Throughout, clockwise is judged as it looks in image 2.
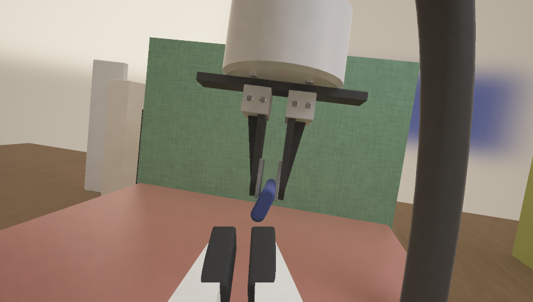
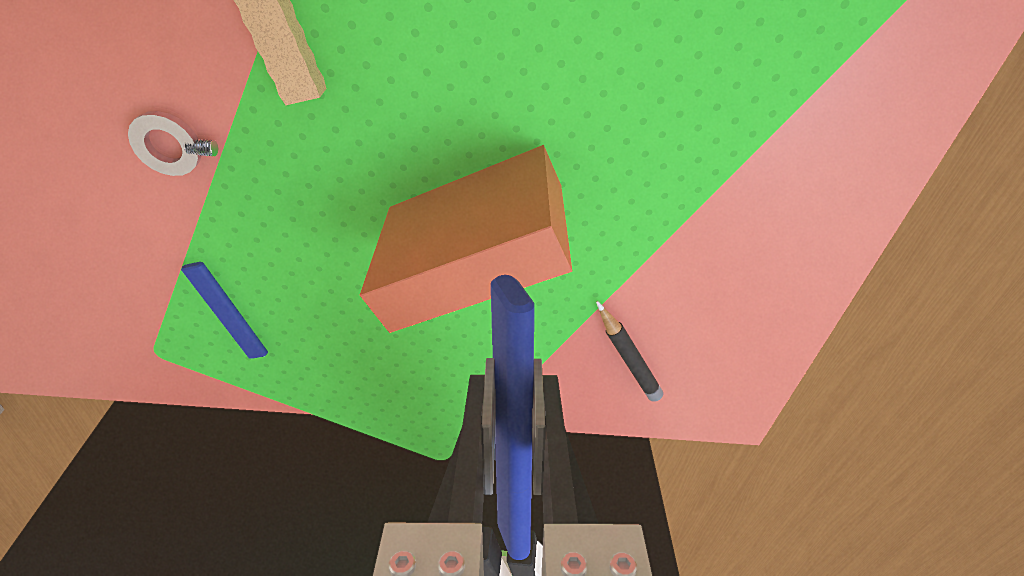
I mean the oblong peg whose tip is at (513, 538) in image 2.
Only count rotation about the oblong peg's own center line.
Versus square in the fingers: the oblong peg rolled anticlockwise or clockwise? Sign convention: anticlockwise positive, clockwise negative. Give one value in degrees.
20
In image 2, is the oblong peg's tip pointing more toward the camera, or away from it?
Away
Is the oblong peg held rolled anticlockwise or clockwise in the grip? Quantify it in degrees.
Anticlockwise, 20 degrees
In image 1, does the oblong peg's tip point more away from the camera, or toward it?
Toward
